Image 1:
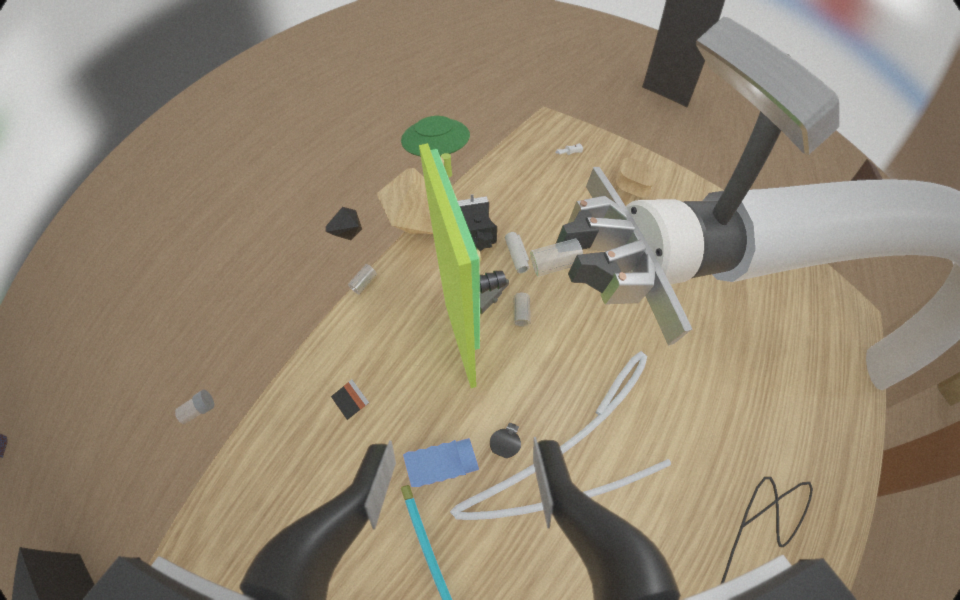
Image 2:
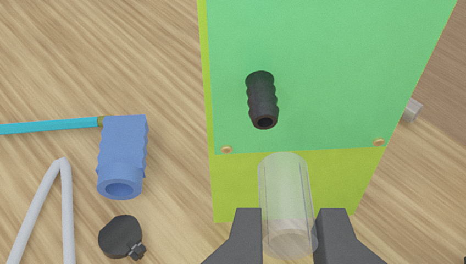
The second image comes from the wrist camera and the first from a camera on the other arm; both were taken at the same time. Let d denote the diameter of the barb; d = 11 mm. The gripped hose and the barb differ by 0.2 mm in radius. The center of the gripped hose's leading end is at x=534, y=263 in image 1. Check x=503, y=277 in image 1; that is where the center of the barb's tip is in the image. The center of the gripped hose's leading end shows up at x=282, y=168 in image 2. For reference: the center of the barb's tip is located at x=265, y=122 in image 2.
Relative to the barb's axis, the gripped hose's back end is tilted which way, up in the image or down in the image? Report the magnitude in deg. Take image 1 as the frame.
Up, 1°

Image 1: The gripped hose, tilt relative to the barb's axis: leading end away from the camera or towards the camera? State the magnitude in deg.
Away, 10°

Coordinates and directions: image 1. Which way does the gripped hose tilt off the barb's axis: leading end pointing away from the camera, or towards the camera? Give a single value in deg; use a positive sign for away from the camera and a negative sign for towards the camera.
10
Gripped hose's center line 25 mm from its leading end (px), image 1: x=574, y=252
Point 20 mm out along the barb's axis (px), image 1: x=536, y=269
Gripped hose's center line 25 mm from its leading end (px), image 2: x=288, y=235
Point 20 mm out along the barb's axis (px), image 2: x=271, y=171
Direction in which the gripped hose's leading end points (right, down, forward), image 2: [0.01, -0.69, 0.72]
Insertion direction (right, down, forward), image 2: [-0.06, -0.80, 0.60]
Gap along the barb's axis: 19.6 mm
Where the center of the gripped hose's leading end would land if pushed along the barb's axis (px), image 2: x=275, y=119
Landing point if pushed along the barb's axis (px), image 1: x=502, y=271
